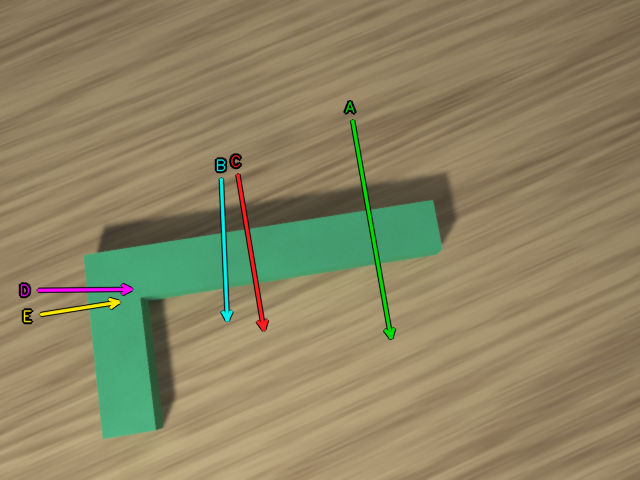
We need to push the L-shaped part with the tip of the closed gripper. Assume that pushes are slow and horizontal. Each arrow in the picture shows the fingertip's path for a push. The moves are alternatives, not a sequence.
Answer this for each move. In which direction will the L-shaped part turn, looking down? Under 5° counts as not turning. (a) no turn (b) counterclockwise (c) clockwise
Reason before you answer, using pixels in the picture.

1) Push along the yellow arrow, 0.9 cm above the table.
Center of mass: [228, 284]
Path: [41, 314] to [118, 302]
The line of the push goes through the center of mass.
That leaves almost no lever to turn it.
Answer: a

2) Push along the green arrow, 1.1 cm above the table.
Center of mass: [228, 284]
Path: [352, 121] to [390, 337]
Looking along the push, its line passes 7.2 cm left of the center of mass.
Pushing on the left turns it clockwise.
Answer: c

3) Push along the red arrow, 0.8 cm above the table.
Center of mass: [228, 284]
Path: [237, 175] to [263, 329]
Looking along the push, its line passes 1.3 cm left of the center of mass.
Pushing on the left turns it clockwise.
Answer: c
